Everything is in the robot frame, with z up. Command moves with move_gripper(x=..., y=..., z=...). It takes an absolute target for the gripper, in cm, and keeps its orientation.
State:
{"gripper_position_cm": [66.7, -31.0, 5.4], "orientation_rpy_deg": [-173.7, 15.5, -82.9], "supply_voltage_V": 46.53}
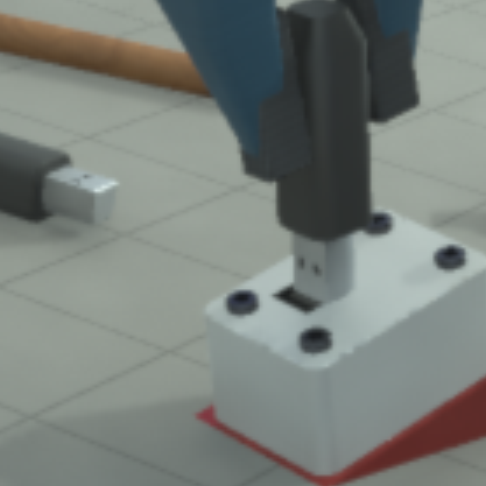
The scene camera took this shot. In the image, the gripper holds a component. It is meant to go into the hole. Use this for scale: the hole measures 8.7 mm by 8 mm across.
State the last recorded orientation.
[-173.7, 15.5, -82.9]
